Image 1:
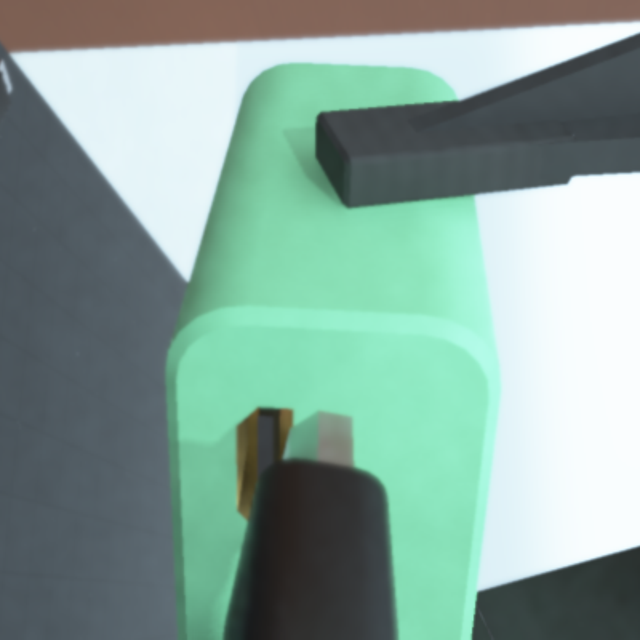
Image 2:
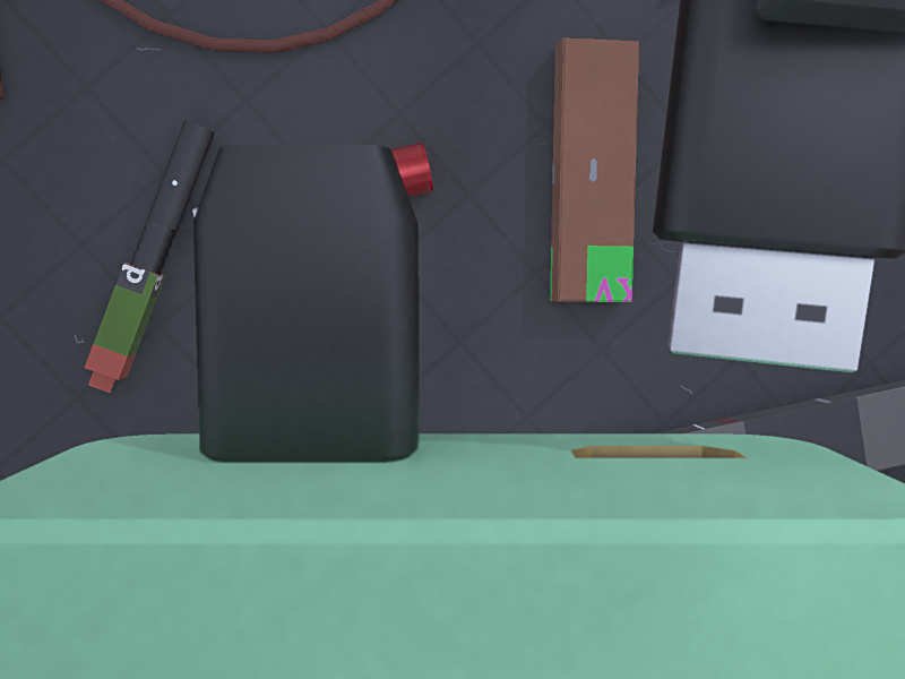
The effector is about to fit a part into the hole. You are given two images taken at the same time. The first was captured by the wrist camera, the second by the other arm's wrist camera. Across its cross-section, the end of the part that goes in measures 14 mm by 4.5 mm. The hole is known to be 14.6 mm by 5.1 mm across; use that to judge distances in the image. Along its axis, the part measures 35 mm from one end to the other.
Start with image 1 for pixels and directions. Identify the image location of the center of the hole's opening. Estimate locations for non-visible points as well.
(264, 471)
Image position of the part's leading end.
(306, 481)
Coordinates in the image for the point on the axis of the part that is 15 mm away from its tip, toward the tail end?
(302, 622)
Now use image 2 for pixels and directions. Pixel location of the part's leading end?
(755, 359)
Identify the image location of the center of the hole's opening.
(654, 451)
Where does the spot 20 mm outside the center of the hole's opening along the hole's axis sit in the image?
(659, 221)
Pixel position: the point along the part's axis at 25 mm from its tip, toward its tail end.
(800, 41)
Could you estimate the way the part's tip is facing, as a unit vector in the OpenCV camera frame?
[-0.09, 0.99, 0.13]
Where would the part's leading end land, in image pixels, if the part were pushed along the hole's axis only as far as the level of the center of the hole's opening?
(752, 463)
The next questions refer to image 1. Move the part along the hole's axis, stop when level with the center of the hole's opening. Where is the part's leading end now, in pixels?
(312, 412)
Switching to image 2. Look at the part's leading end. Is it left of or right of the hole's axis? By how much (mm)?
Right, 8.0 mm
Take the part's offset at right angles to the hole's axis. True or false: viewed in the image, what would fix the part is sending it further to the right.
False
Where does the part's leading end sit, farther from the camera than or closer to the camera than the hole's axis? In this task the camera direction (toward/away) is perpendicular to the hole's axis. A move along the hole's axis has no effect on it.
Closer
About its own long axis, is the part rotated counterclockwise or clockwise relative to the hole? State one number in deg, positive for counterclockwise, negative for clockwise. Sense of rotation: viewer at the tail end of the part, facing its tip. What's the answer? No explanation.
-10.2
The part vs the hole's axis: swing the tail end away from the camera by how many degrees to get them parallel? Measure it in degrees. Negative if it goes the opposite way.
0.8
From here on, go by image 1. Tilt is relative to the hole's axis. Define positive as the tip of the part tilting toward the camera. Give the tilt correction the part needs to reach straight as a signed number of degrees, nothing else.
5.2
